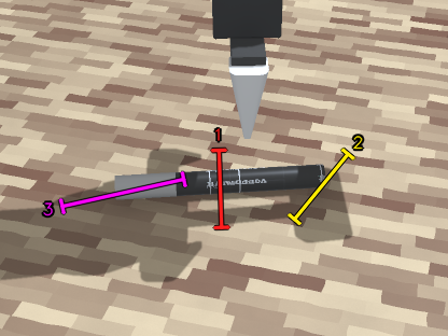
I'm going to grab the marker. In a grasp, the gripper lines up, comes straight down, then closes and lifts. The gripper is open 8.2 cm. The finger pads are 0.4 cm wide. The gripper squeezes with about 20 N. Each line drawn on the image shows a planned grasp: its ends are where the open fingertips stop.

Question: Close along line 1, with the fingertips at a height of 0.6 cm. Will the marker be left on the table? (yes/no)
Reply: no
